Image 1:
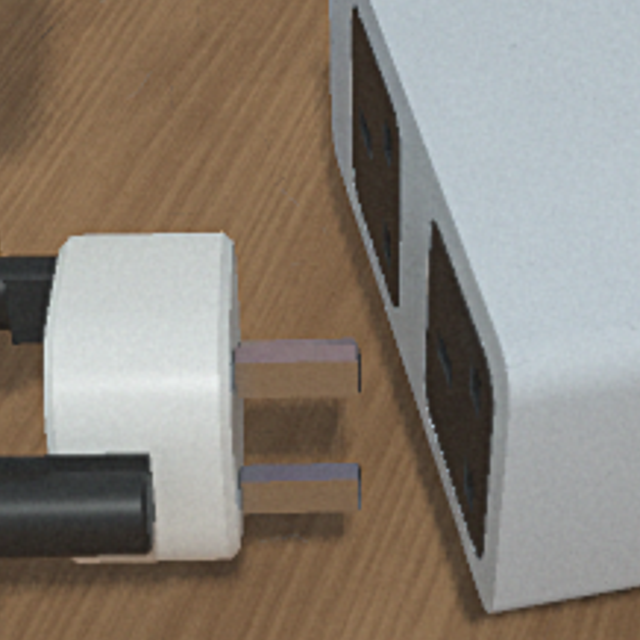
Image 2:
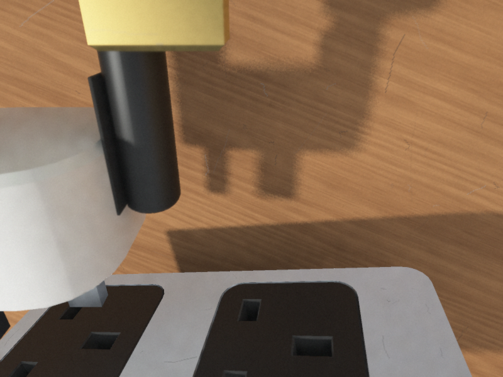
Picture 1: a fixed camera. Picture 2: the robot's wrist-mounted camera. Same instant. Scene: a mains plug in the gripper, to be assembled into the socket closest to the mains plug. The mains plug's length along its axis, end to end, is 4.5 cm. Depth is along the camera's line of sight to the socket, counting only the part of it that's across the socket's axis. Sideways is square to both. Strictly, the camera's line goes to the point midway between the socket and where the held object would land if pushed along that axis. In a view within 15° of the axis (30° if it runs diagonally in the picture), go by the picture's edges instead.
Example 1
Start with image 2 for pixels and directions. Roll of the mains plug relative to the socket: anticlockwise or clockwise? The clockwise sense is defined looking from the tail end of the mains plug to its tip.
Anticlockwise
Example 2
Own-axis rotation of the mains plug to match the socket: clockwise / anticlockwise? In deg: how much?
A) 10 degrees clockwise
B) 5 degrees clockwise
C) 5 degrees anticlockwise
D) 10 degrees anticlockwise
A
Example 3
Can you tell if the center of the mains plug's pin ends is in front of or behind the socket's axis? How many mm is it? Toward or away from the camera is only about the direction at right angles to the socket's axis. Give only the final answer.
In front, 3 mm
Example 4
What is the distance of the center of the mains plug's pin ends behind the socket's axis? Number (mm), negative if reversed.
-3
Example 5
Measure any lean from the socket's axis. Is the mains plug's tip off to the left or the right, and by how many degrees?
The left, 6°
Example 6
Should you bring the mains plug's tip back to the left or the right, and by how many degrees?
The right, 6°
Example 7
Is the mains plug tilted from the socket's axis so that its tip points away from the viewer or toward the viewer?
Away
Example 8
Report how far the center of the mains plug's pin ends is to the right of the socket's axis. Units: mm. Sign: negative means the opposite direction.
1
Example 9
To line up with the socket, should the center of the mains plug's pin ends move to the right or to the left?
Left
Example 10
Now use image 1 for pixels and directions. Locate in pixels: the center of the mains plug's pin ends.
[358, 391]
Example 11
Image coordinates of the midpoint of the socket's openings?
[456, 392]
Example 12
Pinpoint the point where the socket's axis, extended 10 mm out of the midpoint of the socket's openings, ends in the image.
[393, 403]
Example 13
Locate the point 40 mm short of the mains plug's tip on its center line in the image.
[97, 398]
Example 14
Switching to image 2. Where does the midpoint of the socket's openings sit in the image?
[76, 339]
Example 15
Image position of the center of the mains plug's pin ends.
[60, 302]
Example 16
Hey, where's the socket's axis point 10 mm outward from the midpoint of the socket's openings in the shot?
[61, 313]
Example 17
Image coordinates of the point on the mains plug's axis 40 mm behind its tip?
[8, 155]
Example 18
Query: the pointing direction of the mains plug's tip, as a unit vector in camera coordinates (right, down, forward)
[0.00, 0.89, 0.46]
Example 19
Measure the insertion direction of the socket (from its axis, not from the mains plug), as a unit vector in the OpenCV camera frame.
[0.18, 0.89, 0.42]
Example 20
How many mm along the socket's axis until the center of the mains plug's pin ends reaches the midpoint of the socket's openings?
15 mm
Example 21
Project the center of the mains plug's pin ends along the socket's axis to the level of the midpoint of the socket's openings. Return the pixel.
[82, 342]
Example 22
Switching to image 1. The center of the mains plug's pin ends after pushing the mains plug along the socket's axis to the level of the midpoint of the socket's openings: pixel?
[452, 376]
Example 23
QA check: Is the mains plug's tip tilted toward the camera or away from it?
The tip is tilted 7° toward the camera.
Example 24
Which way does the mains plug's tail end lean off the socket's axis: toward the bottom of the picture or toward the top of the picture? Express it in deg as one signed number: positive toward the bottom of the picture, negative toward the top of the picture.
-8
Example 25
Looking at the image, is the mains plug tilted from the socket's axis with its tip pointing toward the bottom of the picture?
Yes
